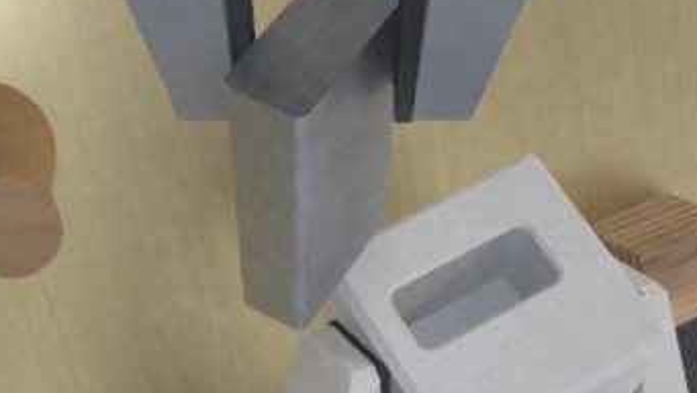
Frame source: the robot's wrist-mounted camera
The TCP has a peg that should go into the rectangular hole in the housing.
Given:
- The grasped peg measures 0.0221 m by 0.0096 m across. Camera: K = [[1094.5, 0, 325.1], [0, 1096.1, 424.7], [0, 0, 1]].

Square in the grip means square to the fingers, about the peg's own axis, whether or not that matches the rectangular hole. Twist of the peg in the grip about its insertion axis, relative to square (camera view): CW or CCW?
CW

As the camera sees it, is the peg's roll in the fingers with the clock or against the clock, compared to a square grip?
with the clock

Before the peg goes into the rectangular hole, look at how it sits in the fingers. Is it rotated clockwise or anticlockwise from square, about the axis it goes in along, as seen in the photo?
It's rotated clockwise from square.

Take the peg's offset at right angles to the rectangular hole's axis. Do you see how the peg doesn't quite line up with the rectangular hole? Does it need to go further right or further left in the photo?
It needs to go further right.

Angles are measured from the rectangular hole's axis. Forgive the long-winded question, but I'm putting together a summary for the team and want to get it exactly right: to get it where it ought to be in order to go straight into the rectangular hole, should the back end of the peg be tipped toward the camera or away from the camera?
Toward

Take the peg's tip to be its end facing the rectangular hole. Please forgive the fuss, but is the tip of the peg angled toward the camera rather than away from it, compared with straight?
Yes

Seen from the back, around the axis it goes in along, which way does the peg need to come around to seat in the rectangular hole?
Clockwise

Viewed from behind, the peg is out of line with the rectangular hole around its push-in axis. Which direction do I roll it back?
Clockwise

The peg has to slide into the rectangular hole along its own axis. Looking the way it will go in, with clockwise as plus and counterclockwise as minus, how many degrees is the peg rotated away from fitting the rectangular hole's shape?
-29°
